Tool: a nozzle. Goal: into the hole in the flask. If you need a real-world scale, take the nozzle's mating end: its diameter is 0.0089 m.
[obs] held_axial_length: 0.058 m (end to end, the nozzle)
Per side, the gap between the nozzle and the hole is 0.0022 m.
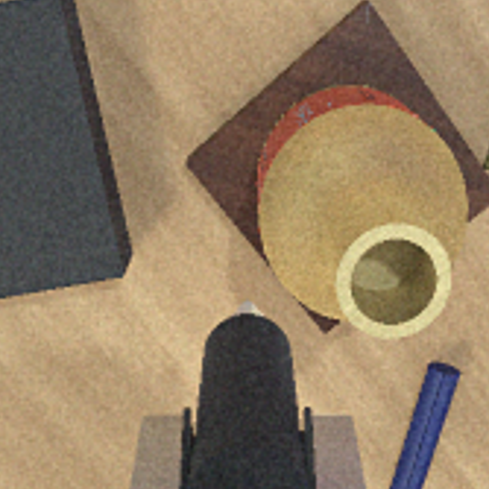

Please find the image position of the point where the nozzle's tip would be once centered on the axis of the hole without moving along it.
[410, 318]

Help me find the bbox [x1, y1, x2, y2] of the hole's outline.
[350, 238, 437, 324]

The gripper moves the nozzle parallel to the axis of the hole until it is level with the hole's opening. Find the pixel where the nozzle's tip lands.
[247, 272]

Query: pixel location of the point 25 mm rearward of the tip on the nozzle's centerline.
[247, 371]

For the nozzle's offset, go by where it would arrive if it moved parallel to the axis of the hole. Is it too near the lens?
Yes

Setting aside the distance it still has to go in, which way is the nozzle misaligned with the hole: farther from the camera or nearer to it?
Nearer

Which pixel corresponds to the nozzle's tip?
[247, 307]

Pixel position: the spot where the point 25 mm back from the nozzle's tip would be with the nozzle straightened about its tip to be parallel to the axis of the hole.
[247, 371]

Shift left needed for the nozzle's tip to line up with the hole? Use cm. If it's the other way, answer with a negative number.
-2.10

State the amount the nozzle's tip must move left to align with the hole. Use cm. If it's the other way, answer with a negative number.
-2.10

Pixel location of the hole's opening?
[393, 282]
